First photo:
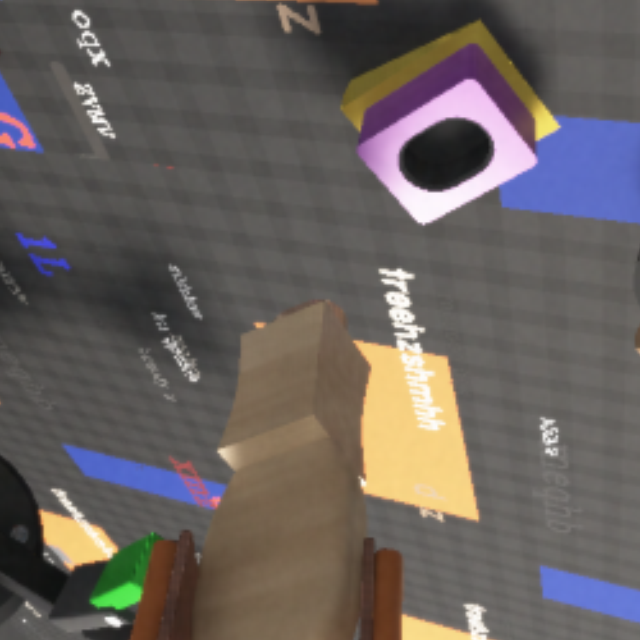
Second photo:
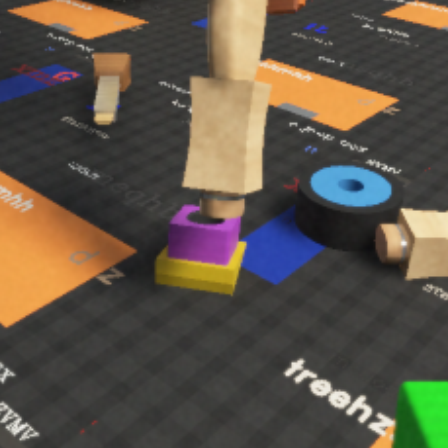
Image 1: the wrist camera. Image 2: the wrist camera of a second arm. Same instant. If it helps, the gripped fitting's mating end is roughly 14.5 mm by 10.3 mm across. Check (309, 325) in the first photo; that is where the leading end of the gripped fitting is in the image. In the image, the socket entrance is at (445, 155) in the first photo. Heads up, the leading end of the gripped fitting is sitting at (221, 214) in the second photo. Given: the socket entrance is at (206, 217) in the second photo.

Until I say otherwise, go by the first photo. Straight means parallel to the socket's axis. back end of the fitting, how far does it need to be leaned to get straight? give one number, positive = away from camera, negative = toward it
+6°
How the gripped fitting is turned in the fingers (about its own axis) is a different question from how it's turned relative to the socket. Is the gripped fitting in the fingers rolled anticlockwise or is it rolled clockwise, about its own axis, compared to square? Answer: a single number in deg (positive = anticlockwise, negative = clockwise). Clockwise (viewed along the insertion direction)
29
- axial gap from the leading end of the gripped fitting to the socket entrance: 12 mm
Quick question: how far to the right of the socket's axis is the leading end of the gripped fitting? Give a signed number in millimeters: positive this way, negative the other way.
-18
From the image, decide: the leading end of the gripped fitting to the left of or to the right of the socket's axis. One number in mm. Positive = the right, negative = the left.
-18
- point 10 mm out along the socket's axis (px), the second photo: (209, 187)
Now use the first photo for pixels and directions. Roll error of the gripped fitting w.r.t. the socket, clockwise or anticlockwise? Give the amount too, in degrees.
9° clockwise
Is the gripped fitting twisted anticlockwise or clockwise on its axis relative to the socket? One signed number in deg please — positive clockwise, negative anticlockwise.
9
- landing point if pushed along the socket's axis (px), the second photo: (217, 256)
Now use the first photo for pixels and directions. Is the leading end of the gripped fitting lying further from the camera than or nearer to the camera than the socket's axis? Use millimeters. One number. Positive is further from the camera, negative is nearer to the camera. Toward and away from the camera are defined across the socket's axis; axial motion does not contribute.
32
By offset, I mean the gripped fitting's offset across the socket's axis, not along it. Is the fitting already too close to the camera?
No
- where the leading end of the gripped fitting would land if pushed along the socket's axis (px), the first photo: (318, 281)
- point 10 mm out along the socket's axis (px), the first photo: (442, 192)
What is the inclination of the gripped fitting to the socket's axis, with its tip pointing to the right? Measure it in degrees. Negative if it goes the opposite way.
-4
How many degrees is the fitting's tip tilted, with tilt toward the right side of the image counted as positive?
-4°
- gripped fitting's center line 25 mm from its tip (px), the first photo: (297, 423)
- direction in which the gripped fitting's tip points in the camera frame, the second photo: [-0.08, 0.99, 0.15]
